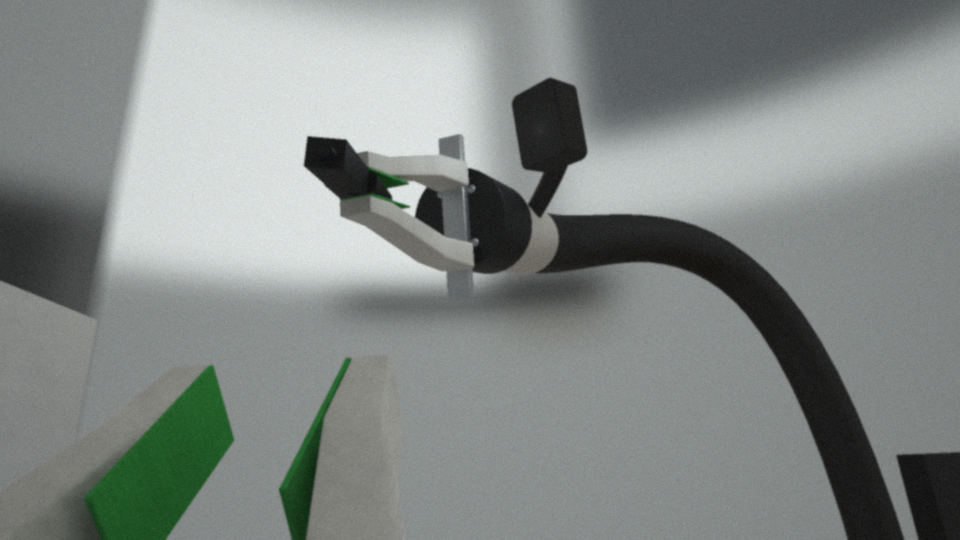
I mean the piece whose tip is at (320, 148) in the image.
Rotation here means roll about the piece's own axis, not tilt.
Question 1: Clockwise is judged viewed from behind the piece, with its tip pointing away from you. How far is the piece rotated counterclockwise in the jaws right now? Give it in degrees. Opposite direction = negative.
+9
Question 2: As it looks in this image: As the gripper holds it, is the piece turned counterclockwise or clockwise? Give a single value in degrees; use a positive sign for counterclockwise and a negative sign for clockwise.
-9
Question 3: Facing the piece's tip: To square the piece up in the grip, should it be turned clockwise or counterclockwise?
Counterclockwise
